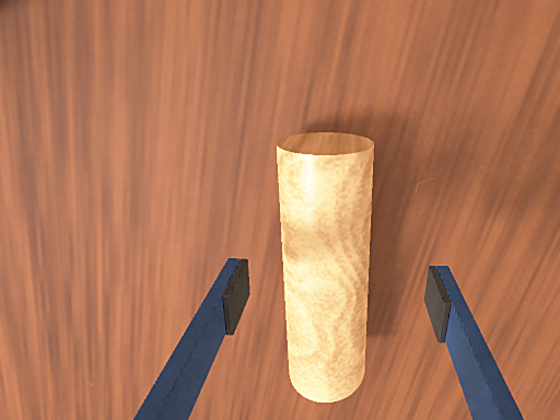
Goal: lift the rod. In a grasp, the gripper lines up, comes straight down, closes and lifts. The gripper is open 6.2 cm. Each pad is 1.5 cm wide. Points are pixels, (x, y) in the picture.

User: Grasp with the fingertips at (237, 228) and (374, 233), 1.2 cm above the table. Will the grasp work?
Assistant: Yes.
